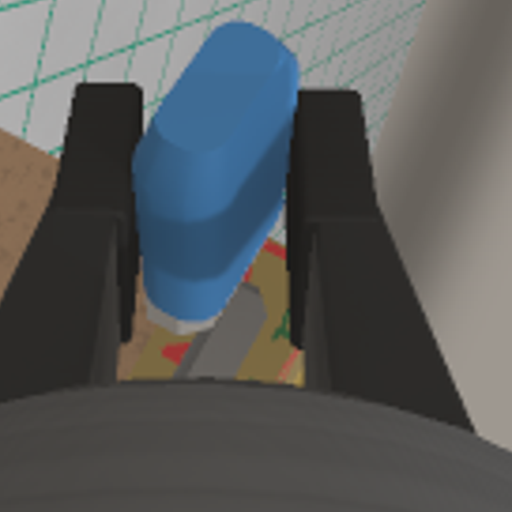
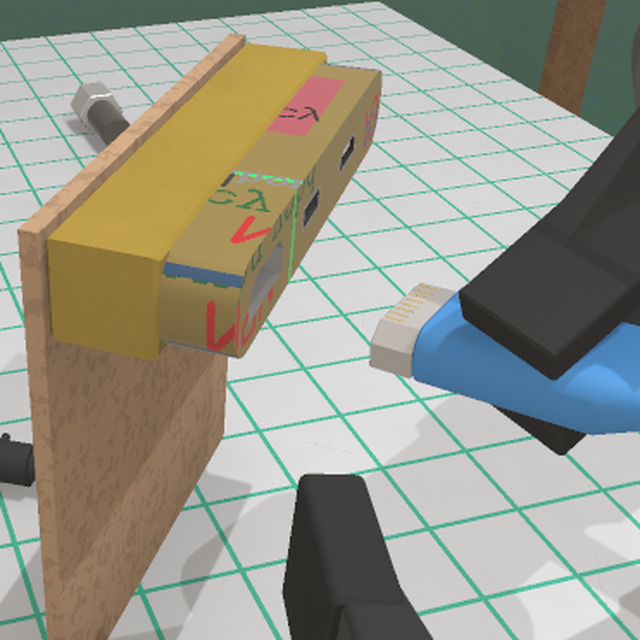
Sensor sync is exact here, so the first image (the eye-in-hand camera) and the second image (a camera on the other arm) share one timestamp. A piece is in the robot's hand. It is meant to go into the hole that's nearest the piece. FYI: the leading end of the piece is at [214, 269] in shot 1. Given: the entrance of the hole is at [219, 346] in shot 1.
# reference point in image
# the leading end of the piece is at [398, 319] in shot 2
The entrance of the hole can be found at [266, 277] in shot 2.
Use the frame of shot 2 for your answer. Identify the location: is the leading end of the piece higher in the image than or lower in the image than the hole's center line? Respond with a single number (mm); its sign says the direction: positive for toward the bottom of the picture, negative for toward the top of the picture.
3
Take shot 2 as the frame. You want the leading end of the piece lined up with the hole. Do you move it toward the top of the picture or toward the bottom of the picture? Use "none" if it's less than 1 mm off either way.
up
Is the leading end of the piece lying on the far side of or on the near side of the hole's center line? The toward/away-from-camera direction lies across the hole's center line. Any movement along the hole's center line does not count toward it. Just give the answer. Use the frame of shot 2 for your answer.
near side
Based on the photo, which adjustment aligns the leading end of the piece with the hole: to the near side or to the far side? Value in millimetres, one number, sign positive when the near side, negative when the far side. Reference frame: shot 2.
-6
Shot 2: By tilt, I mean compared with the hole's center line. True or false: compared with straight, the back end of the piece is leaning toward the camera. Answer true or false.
true
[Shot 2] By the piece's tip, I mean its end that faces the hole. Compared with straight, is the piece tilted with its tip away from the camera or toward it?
It's tilted with its tip away from the camera.
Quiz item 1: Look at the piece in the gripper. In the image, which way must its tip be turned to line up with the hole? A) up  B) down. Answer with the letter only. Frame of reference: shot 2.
B
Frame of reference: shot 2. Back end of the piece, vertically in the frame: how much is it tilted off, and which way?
4°, down
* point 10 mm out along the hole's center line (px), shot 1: [208, 335]
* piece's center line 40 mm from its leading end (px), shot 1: [218, 111]
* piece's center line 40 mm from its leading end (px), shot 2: [624, 381]
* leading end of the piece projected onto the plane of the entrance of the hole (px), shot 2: [256, 292]
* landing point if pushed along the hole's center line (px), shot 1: [244, 310]
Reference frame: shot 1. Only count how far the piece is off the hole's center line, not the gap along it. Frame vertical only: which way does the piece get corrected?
Toward the bottom
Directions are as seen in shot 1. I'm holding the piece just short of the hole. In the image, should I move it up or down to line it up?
down
